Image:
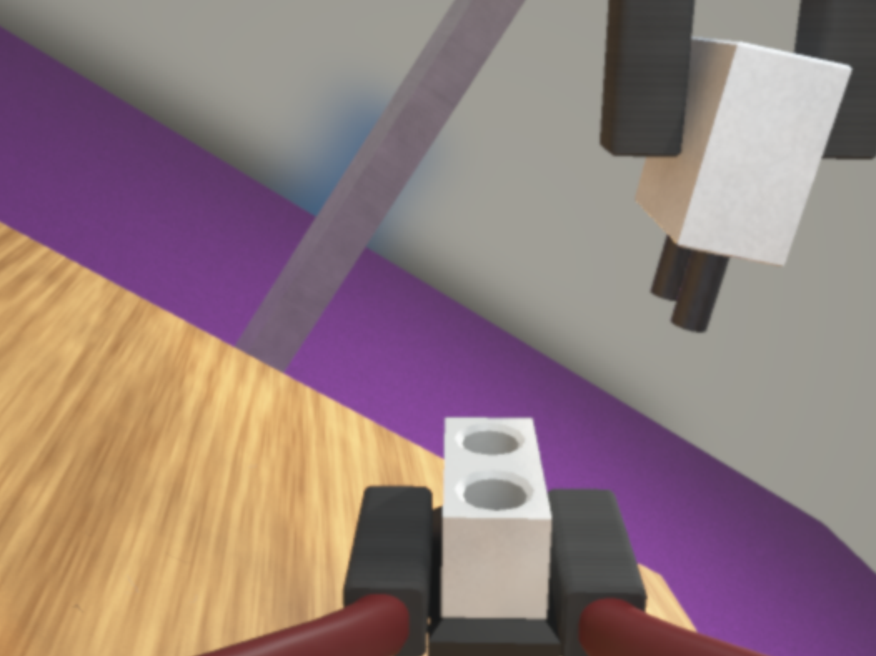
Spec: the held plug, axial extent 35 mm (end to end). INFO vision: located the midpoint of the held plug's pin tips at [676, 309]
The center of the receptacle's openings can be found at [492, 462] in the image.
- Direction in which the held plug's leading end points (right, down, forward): [-0.20, 0.93, 0.30]
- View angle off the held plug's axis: 74°

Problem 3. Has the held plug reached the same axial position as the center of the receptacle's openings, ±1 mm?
No
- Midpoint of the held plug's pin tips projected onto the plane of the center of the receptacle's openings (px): [668, 391]

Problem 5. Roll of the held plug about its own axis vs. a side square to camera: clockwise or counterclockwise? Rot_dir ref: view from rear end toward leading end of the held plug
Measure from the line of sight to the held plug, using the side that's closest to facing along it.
Counterclockwise

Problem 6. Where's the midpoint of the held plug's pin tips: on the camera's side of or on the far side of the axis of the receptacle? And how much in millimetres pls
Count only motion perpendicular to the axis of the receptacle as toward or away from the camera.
Far side, 24.9 mm

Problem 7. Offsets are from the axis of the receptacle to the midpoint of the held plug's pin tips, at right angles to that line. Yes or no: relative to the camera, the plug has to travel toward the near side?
Yes

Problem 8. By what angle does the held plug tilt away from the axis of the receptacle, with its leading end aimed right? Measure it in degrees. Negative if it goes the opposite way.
-11

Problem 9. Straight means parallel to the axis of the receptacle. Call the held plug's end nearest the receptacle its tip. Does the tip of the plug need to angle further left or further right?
Further right
